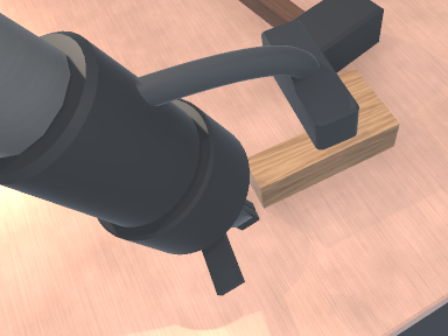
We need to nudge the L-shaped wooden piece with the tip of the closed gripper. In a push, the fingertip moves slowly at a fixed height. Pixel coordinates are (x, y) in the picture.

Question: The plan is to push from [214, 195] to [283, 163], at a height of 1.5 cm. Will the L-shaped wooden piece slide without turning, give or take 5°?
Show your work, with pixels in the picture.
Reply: In the picture, it goes mostly right.
The center of mass is at [329, 139].
The push's line passes through the center of mass.
Pushing right, through the center of mass, slides it with almost no turn.
Answer: Yes.
